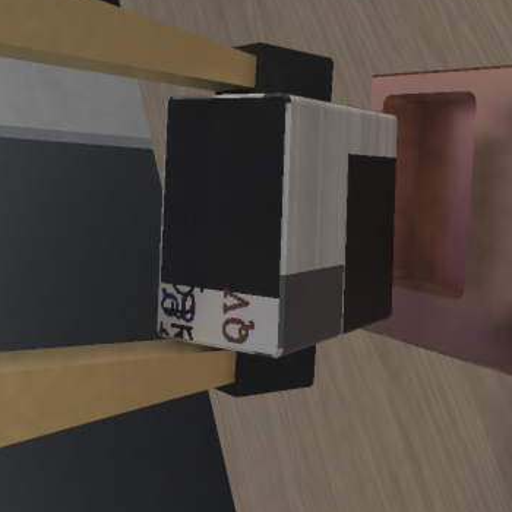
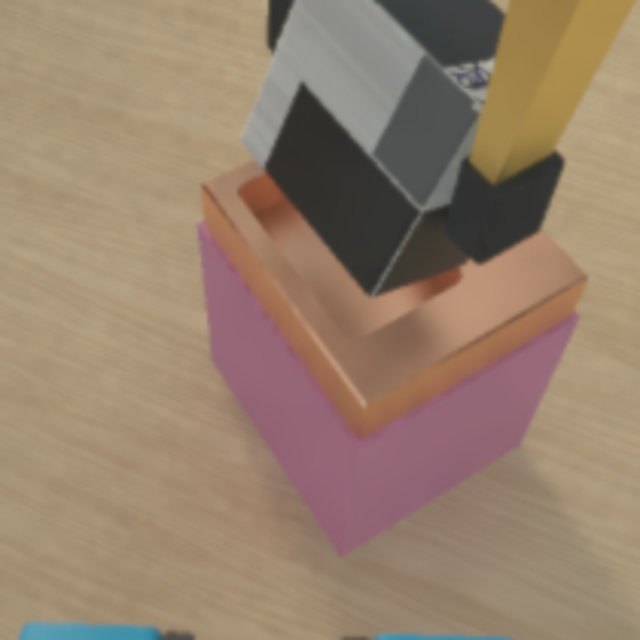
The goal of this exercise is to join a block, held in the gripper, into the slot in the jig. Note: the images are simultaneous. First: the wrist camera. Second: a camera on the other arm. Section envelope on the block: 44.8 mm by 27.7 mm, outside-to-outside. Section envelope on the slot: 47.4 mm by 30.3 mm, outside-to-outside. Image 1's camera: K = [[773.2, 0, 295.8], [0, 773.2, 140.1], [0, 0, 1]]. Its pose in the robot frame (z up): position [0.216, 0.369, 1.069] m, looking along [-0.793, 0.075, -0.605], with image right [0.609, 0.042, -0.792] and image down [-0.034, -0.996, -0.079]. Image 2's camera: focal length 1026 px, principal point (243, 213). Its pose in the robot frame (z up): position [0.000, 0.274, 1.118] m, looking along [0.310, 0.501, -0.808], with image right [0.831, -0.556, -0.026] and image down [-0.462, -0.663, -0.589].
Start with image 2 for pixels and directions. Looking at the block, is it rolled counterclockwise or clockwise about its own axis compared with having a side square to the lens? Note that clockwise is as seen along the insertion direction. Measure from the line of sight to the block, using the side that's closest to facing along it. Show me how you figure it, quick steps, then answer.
Across its leading end, its midline runs from (290, 131) to (418, 280)
Square to the camera, that would run from (254, 152) to (449, 252)
So it's rolled about 33° clockwise
Answer: Clockwise

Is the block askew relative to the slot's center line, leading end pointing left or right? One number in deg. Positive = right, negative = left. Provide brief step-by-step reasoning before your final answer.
Leading end at (351, 201)
30 mm back along its center line: (411, 85)
If it were straight, that would be at (361, 99)
The difference has a component of 50.0 px right
At about 5.66 px/mm, that's 50.0 / 5.66 = 8.8 mm
Its tail end leans asin(8.8 / 30) = 17° that way, so its leading end points left
Answer: -17

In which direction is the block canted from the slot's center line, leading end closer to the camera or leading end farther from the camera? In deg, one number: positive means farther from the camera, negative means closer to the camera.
-13

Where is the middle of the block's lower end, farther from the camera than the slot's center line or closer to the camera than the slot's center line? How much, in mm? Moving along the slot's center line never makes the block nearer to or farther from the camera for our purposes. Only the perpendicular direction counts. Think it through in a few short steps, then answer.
Image 2: leading end at (351, 201), slot at (346, 231)
Image 1: leading end at (339, 213), slot at (420, 191)
Let g be the gap along the axis, d the offset away from image 2's camera, and s the offset to the right in image 2
s ≈ 0.3 mm
In image 2 it looks 6.0 mm out along the axis: 0.58 g + 0.82 d = 6.0
In image 1 it looks 18.0 mm out along the axis: 0.69 g - 0.47 d - 0.55 s = 18.0
Solving: g = 21.1 mm, d = -7.6 mm
Answer: Closer, 7.6 mm
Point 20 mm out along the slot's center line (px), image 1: (358, 187)
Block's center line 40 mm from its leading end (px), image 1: (237, 219)
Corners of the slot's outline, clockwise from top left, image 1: (383, 94), (477, 90), (463, 302), (370, 280)
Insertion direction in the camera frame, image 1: [0.79, 0.08, 0.61]
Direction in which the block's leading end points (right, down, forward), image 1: [0.52, 0.05, 0.85]
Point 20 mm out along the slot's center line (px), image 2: (351, 175)
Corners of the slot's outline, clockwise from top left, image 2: (233, 188), (343, 134), (468, 278), (350, 344)
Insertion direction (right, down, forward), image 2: [0.03, 0.59, 0.81]
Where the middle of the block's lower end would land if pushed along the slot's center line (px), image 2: (345, 260)
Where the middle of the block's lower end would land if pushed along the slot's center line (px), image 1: (405, 215)
